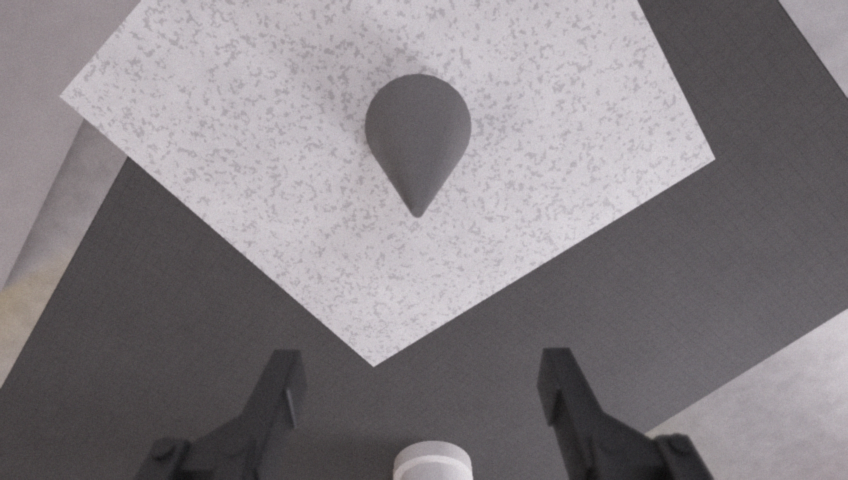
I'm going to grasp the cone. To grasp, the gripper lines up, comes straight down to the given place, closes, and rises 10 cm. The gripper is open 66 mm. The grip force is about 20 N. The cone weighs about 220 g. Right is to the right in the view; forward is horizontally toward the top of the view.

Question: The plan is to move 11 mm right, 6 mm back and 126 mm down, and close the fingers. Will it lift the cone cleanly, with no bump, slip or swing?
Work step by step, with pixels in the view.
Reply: Open fingertips: (378, 200) and (504, 199)
Their height above the table: 115 mm
Way in: clear.
The fingers overlap it by 22 mm from their tips.
Width at the pads: 19 mm
Once gripped, the pads press on it about 15° from head-on.
Weight: about 220 g
Center of mass: (418, 145), 2 mm horizontally from the middle of where it's gripped
The pads can hold that.
Answer: Yes.

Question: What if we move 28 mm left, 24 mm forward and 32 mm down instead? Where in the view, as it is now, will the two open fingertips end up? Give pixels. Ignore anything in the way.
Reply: (226, 239) and (437, 238)

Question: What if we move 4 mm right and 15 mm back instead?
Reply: (324, 405) and (546, 403)

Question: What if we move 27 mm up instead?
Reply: (279, 454) and (565, 452)

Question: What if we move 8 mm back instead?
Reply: (308, 389) and (535, 387)
